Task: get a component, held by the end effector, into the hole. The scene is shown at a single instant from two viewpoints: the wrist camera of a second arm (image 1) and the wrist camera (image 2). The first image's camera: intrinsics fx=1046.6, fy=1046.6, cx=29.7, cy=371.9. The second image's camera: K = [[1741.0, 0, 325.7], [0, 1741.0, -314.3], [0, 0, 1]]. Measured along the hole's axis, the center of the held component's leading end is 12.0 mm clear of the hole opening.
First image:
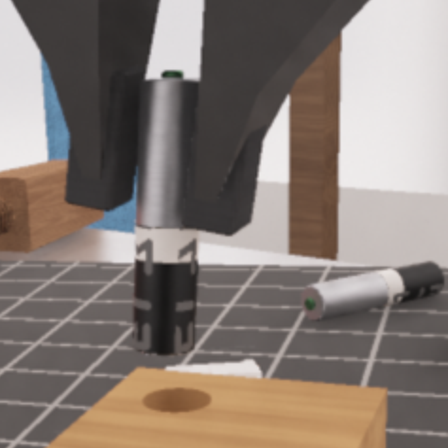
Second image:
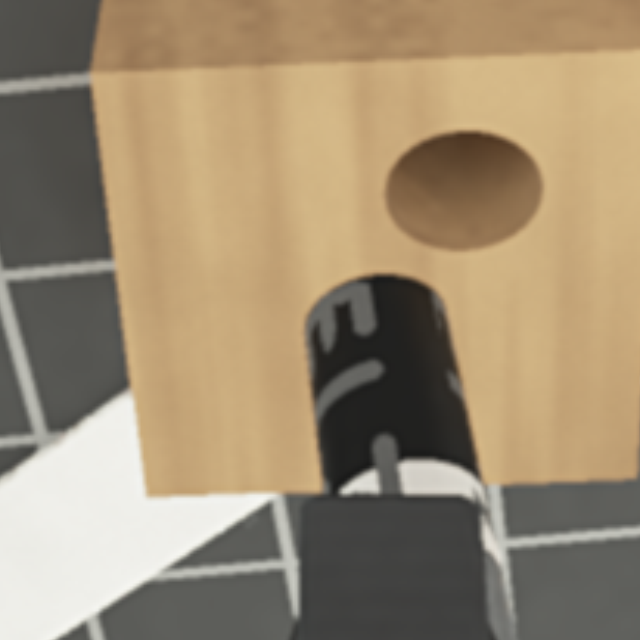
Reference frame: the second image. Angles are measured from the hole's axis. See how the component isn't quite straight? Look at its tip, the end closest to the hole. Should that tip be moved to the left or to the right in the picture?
Right
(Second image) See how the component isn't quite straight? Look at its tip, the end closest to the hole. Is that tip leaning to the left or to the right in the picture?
Left
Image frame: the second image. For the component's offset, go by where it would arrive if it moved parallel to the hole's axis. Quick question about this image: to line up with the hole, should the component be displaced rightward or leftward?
It should be displaced rightward.
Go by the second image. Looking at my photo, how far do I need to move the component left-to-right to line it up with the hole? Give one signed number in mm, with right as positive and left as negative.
+7.5 mm
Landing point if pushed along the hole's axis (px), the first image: (165, 414)
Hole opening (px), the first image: (176, 399)
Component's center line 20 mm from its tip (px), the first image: (167, 230)
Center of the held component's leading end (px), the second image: (375, 321)
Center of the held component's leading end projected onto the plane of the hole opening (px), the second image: (368, 202)
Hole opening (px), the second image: (463, 192)
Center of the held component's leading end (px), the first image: (163, 349)
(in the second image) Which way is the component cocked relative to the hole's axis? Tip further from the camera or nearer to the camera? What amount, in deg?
2° nearer
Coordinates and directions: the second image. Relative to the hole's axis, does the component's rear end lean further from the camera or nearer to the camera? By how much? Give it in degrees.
2° further
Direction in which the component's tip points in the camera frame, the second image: [-0.11, -0.48, 0.87]
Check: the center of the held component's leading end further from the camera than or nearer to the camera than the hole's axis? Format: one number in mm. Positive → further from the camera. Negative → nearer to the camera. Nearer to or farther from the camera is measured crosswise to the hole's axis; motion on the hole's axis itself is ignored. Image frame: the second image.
+0.3
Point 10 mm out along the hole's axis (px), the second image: (475, 289)
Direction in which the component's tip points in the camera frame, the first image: [0.00, 0.96, 0.26]
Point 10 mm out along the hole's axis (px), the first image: (175, 346)
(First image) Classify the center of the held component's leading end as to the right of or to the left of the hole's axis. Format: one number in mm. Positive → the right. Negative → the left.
-2.0
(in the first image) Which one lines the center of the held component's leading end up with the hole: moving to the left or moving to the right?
Right
